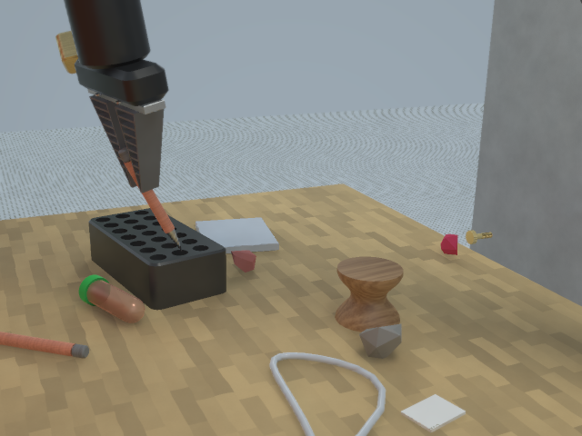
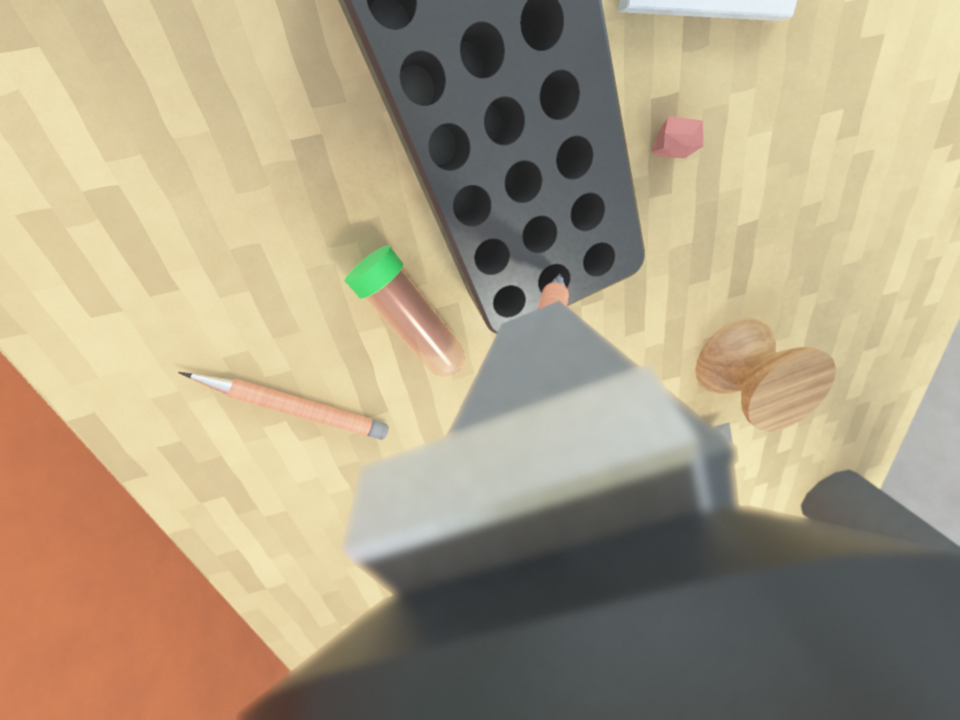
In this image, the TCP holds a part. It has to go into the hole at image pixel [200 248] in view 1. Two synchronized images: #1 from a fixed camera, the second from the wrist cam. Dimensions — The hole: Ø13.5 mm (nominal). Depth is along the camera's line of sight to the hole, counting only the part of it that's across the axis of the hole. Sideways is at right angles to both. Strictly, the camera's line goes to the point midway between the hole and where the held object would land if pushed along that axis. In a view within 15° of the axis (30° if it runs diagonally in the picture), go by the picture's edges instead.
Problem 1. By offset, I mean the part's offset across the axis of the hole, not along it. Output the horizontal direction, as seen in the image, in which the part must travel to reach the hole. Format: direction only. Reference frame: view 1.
right
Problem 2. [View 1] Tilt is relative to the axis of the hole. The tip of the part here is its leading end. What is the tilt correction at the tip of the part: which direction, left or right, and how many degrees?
Left, 26°
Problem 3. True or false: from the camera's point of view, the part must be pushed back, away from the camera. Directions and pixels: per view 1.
True
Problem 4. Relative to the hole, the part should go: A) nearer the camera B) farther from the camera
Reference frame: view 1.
B
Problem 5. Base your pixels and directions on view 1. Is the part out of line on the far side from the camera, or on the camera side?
On the camera side, 6.5 mm.
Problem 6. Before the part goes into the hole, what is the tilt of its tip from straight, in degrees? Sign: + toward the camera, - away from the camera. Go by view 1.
-5°
